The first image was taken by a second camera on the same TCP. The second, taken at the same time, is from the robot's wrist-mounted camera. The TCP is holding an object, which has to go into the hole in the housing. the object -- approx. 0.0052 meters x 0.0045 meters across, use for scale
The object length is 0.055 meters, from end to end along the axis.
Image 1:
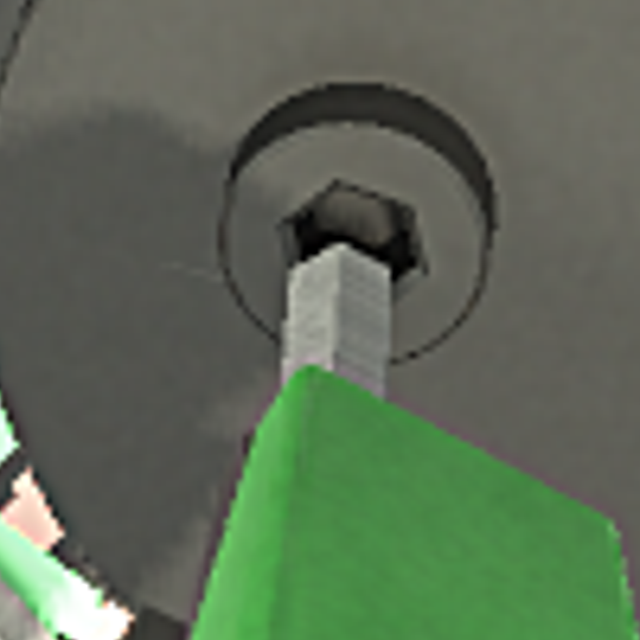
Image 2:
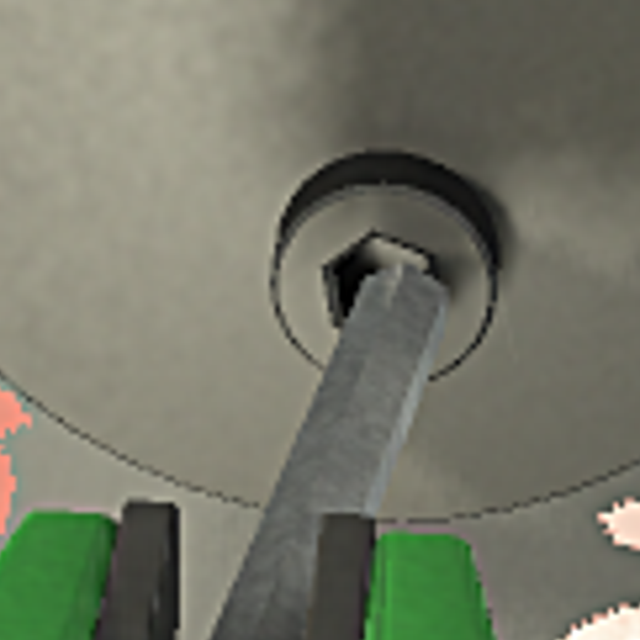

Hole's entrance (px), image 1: [353, 251]
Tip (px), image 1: [341, 294]
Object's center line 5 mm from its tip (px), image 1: [339, 336]
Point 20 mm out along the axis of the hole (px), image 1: [312, 471]
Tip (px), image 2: [406, 301]
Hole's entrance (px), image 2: [383, 291]
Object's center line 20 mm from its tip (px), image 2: [335, 477]
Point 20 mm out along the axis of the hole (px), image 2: [361, 470]
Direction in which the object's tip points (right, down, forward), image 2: [0.13, -0.53, 0.84]
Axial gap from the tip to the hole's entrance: 2 mm
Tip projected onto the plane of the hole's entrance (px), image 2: [407, 287]
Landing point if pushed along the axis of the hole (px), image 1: [344, 276]
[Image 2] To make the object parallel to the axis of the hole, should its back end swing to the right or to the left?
Right
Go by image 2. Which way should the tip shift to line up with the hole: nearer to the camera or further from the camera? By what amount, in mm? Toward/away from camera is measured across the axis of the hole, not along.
0 mm
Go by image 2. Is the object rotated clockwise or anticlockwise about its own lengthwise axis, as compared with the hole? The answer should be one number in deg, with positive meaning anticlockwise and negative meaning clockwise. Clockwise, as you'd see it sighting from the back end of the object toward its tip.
-11
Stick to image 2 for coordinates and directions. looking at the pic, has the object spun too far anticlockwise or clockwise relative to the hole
clockwise
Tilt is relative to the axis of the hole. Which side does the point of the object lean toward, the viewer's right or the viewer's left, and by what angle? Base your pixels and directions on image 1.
The viewer's left, 3°
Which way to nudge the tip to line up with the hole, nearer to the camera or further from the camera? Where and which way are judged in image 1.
Nearer
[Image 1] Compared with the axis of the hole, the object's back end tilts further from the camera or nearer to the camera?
Nearer
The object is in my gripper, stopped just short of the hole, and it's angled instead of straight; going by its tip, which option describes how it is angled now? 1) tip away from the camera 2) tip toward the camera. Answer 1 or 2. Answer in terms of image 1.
1
